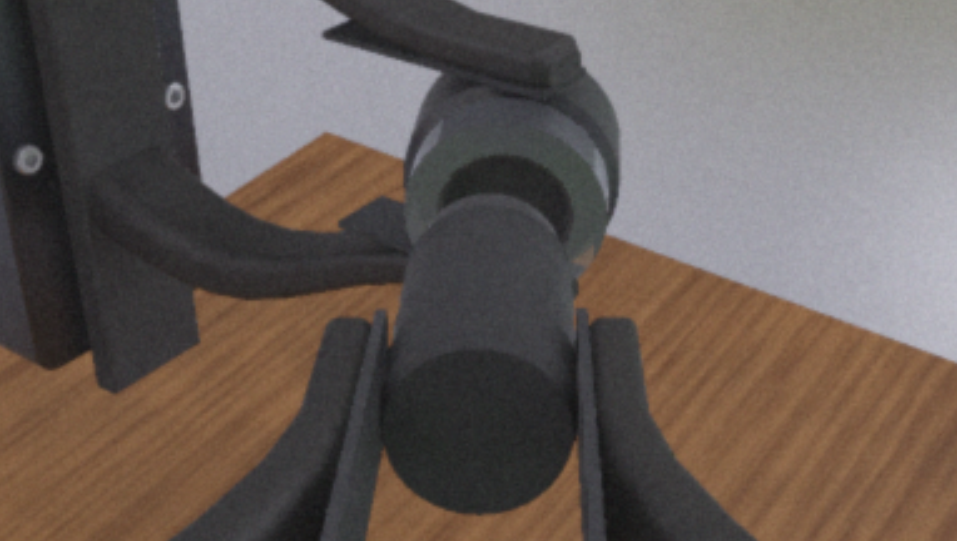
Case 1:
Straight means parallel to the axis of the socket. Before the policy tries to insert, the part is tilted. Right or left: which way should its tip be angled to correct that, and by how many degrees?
Right, 2 degrees
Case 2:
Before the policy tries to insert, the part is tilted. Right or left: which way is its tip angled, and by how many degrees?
Left, 2 degrees
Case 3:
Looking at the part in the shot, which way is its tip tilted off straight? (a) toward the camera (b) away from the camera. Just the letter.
b
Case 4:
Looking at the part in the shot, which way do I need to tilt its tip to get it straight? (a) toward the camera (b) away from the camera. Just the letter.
a
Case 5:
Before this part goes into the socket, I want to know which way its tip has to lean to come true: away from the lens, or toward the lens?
Toward the lens
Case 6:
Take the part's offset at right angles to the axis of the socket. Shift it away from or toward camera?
Away
